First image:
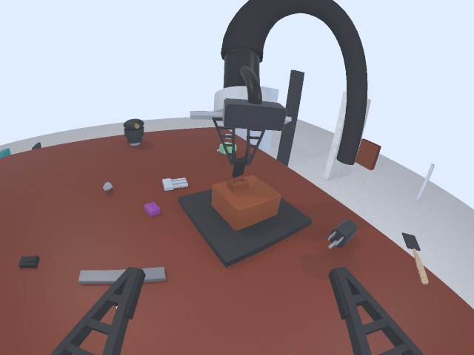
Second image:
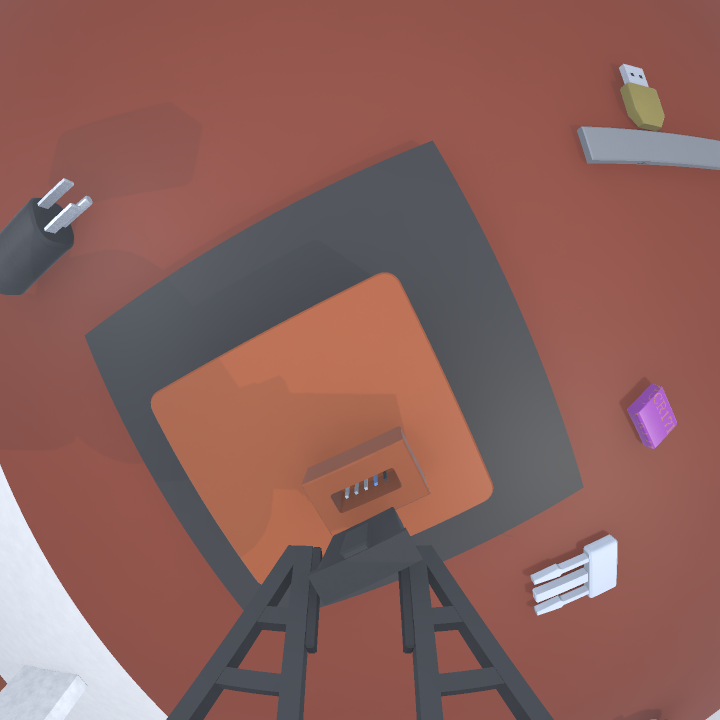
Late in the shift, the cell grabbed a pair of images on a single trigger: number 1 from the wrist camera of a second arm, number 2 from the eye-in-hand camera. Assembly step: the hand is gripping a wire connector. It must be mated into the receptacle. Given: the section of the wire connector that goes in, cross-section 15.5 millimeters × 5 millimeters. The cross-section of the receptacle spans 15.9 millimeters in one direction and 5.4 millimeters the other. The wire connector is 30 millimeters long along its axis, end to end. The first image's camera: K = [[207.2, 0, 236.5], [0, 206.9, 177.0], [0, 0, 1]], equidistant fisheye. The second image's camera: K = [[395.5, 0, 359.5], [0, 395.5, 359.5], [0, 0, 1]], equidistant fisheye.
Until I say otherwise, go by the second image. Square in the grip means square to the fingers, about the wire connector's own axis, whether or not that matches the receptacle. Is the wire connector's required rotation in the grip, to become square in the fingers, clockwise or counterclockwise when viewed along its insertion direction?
Clockwise
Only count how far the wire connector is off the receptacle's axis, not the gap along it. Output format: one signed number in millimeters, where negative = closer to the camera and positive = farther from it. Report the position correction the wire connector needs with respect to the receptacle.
-8.3
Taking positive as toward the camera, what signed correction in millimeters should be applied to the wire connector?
+8.3 mm
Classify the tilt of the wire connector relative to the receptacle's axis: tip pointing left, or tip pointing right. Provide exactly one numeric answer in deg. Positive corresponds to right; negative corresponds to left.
1
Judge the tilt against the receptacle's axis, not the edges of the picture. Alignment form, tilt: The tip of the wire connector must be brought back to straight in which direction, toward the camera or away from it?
The tip must be brought back 19° toward the camera.
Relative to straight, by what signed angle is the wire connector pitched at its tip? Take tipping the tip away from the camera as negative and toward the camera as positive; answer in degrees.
-19°
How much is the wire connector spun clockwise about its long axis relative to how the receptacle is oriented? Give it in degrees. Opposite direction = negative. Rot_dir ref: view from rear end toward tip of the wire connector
-1
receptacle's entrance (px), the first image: (238, 180)
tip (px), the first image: (237, 175)
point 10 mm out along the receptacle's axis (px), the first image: (239, 174)
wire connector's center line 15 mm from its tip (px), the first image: (239, 167)
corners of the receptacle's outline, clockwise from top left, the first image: (232, 181), (242, 178), (244, 180), (234, 182)
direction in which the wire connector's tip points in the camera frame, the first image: [-0.15, 0.68, 0.72]
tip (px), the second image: (367, 530)
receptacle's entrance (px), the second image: (366, 491)
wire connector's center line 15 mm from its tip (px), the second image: (366, 546)
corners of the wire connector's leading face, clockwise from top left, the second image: (331, 536), (393, 506), (403, 524), (342, 554)
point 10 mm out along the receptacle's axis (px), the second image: (366, 511)
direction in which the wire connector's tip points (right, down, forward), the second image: [0.03, 0.22, 0.97]
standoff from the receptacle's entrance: 3.9 mm
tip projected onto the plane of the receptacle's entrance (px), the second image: (367, 522)
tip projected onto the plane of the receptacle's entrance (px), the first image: (237, 177)
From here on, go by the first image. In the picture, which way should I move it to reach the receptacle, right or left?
right
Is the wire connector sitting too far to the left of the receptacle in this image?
Yes
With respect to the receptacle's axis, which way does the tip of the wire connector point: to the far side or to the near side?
far side
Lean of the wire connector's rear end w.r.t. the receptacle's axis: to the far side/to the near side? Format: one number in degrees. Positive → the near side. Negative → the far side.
18
